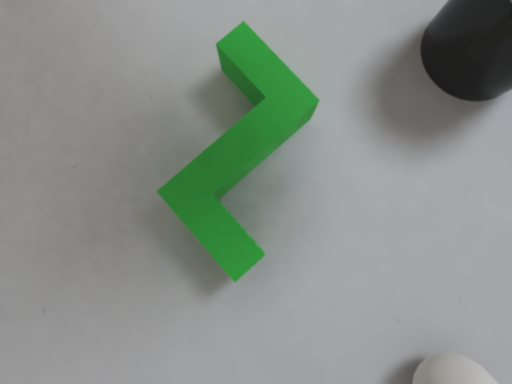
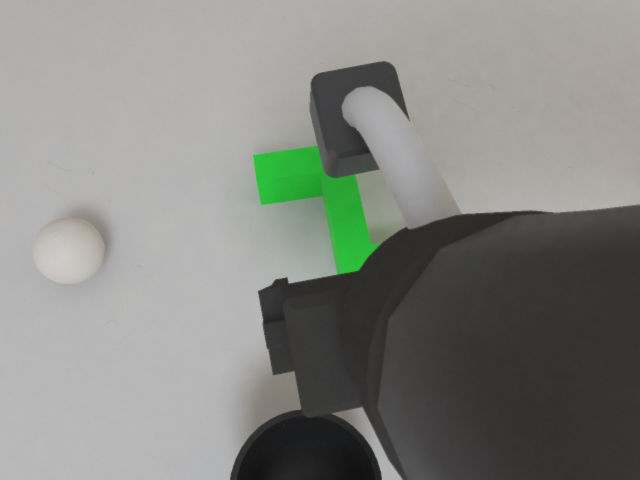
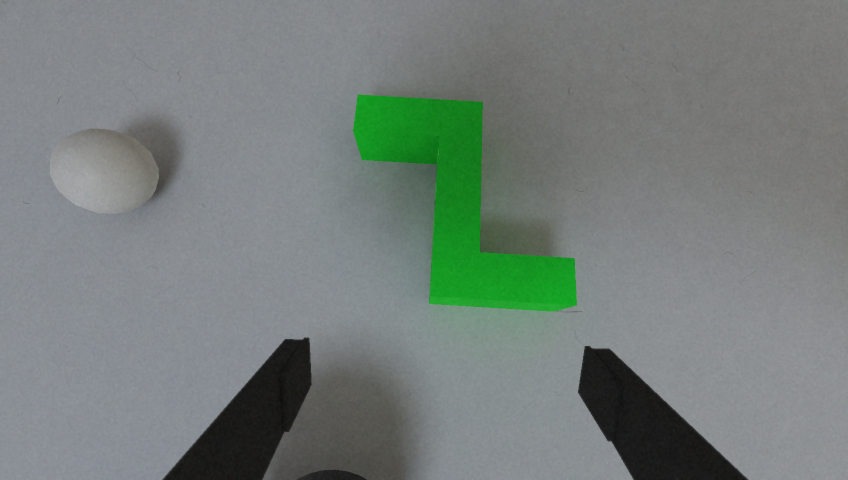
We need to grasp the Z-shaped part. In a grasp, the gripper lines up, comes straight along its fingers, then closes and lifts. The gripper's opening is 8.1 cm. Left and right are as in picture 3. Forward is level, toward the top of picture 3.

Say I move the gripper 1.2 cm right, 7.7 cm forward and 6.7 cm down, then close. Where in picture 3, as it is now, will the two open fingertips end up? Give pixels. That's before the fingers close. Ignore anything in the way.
(381, 203) and (535, 208)

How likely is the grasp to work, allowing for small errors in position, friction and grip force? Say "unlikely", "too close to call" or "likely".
likely
